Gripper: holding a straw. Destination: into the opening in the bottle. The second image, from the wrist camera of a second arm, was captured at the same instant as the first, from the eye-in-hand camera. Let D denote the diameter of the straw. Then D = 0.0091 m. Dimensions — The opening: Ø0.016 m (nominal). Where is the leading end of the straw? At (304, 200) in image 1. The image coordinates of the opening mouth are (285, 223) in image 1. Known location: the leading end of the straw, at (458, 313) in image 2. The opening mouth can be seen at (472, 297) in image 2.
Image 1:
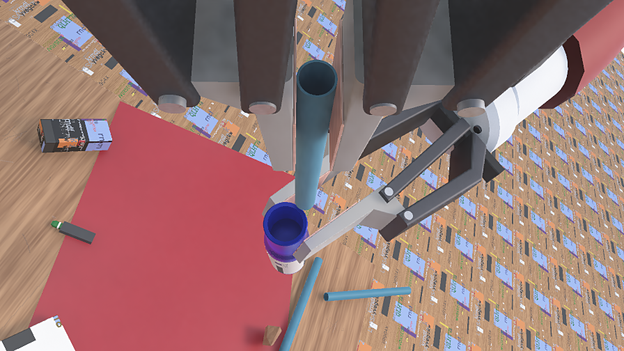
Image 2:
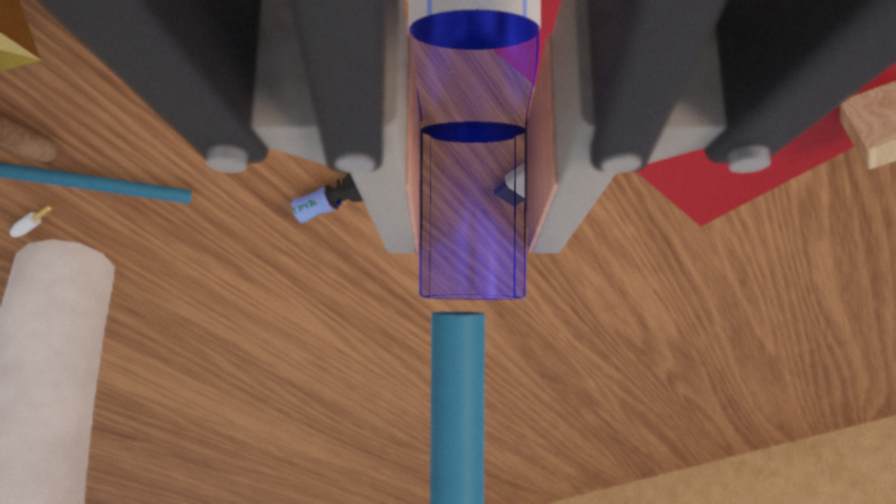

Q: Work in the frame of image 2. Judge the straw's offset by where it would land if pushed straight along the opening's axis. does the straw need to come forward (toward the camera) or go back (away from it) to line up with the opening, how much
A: back, 13.2 mm
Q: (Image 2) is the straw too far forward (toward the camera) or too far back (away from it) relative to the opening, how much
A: too far forward, 13.2 mm
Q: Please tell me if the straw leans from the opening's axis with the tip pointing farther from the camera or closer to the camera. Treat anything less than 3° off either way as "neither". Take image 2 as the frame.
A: neither
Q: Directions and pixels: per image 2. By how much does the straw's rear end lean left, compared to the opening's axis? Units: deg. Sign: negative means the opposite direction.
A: 0
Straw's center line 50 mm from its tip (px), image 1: (307, 169)
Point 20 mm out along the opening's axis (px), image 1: (284, 215)
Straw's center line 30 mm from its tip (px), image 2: (456, 491)
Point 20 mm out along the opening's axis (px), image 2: (471, 404)
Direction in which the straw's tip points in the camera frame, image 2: [0.01, -1.00, 0.01]
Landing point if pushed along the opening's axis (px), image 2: (458, 300)
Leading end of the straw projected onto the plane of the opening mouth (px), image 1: (304, 201)
